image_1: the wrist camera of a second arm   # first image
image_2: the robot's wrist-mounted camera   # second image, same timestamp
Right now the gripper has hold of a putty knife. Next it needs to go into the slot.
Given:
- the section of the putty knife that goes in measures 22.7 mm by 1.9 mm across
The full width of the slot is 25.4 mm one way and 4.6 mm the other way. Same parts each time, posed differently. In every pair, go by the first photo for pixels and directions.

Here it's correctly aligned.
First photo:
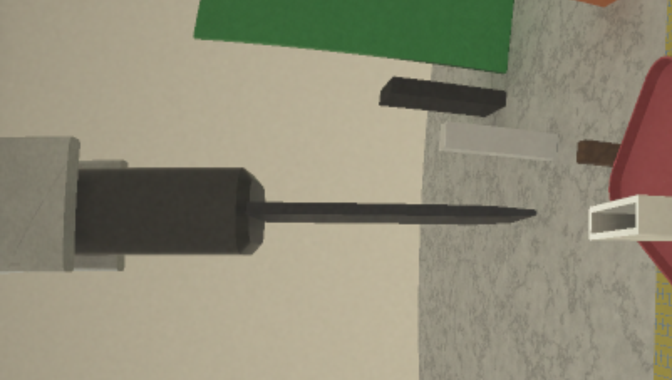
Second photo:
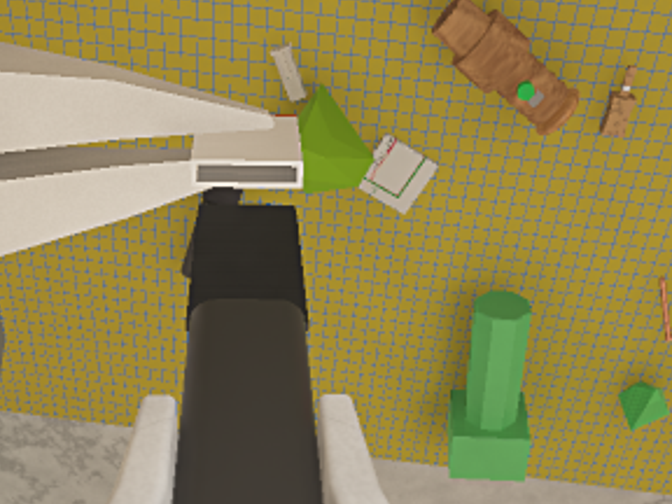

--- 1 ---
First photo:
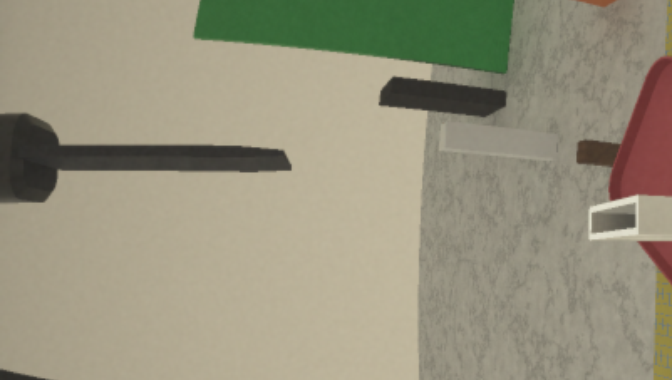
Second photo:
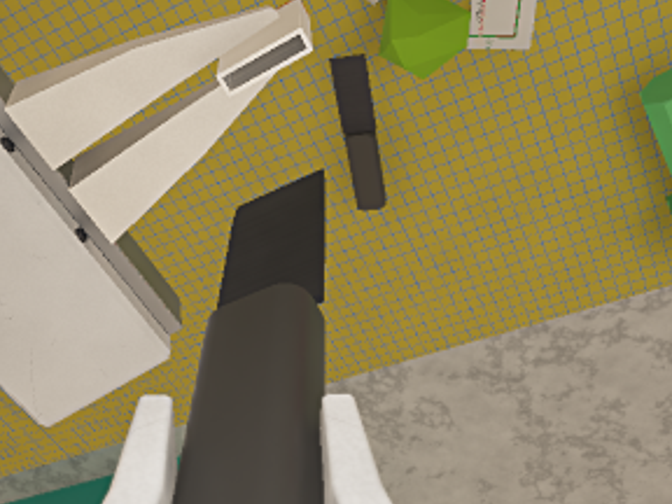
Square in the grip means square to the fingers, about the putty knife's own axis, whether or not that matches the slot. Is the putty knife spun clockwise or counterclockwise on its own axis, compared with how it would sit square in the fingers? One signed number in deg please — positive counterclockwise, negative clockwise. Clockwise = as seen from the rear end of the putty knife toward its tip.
29.4
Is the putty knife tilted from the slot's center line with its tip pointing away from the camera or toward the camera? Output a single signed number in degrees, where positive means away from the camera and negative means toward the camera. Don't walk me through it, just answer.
3.4
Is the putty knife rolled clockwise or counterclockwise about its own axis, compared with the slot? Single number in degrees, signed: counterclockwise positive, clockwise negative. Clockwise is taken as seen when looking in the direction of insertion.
-1.7
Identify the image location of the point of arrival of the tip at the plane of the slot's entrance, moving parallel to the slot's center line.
(612, 173)
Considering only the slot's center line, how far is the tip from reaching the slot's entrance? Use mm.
63.2 mm

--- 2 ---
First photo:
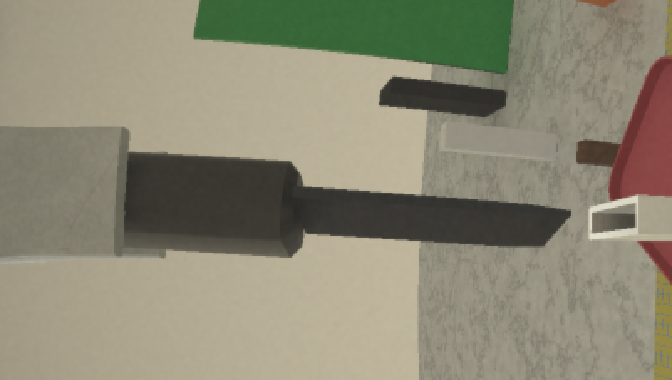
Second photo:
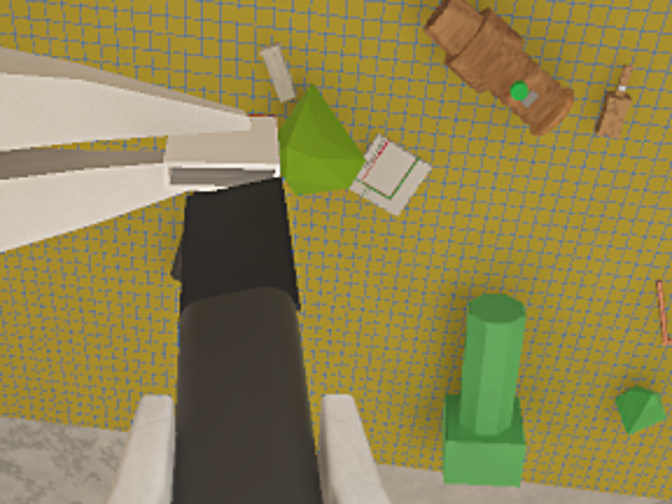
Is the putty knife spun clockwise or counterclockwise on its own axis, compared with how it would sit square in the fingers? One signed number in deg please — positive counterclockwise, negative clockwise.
13.3
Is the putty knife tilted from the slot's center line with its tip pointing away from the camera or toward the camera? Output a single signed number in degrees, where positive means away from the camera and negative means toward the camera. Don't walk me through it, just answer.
-2.0
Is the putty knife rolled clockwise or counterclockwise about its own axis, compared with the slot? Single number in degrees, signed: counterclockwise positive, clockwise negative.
13.4
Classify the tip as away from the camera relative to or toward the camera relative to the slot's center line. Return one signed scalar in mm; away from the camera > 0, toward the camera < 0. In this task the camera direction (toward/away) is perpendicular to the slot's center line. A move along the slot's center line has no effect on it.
2.9
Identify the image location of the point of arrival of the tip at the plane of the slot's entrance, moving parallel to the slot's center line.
(606, 231)
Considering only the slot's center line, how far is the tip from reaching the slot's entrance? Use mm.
10.6 mm

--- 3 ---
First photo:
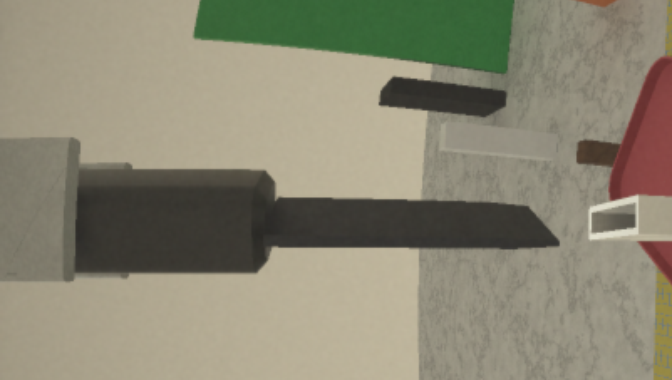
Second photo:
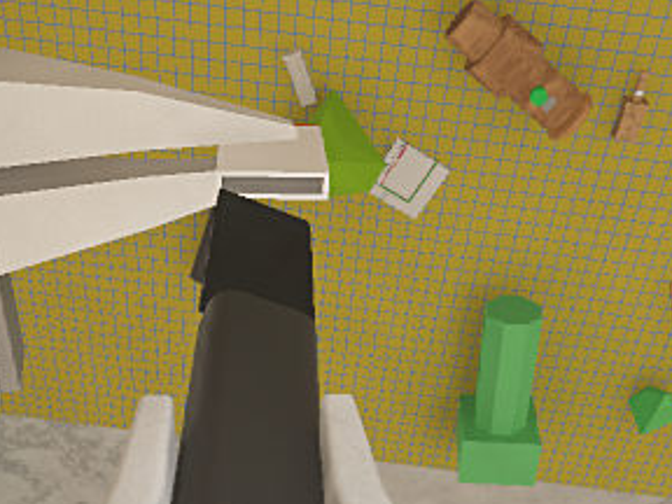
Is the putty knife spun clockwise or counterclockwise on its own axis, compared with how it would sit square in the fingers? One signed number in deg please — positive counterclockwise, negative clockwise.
-20.7
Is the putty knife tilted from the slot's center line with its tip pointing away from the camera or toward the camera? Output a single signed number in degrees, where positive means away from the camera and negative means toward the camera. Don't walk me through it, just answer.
2.4
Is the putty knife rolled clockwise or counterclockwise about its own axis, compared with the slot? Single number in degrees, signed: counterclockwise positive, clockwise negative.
-20.7
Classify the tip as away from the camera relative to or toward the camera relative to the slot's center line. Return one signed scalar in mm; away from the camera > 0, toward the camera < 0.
-2.5
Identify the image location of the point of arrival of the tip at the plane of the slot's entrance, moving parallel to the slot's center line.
(615, 226)
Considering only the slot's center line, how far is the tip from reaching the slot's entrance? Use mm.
14.9 mm

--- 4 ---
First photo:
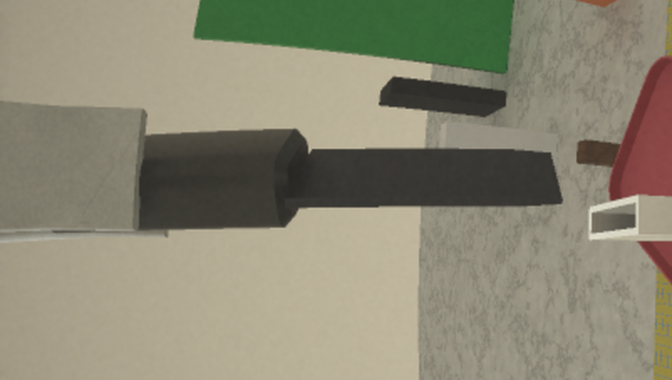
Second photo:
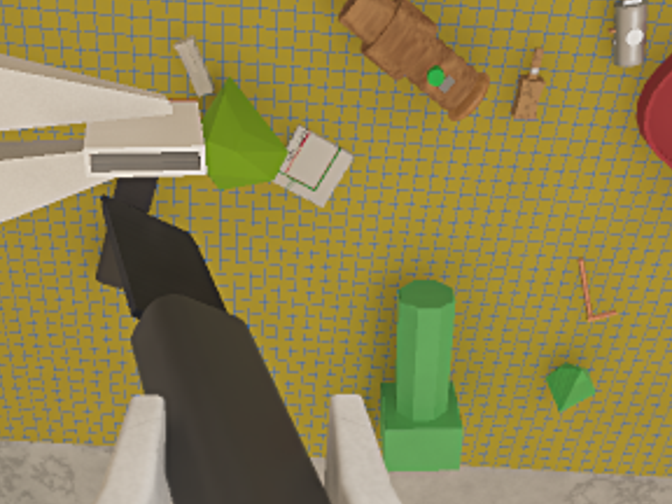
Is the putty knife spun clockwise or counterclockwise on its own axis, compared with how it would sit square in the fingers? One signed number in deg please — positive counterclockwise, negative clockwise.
-31.4
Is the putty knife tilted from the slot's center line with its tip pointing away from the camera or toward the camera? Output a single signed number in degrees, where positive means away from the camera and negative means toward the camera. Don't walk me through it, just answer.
-8.3
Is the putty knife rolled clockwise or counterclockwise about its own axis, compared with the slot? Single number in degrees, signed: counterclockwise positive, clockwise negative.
-31.5
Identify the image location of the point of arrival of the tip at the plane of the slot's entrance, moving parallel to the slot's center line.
(612, 179)
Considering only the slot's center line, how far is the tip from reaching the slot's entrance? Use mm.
11.8 mm

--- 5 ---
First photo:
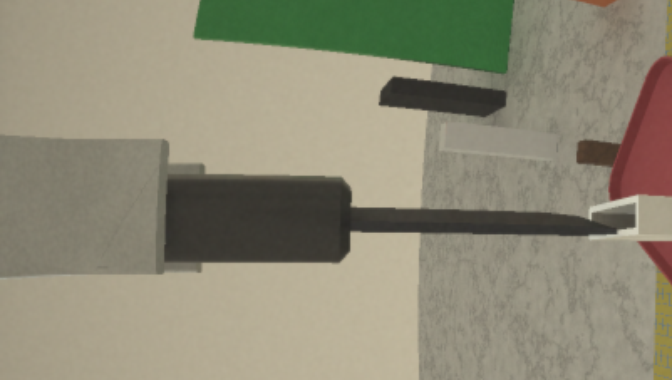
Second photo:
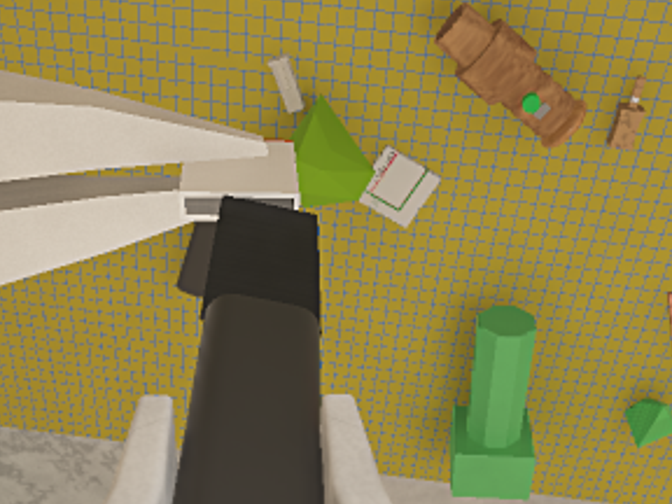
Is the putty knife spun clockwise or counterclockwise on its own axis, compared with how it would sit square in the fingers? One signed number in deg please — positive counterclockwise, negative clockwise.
-10.7
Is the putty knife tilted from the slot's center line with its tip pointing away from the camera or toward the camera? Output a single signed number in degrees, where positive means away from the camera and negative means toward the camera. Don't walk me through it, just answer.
3.2
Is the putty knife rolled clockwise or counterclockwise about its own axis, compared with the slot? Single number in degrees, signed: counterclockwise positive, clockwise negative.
-10.7
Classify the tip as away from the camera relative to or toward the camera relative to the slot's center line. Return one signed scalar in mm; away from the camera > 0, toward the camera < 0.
7.0
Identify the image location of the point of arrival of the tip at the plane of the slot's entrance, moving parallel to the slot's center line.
(599, 224)
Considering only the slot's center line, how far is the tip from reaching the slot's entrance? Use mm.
0.8 mm
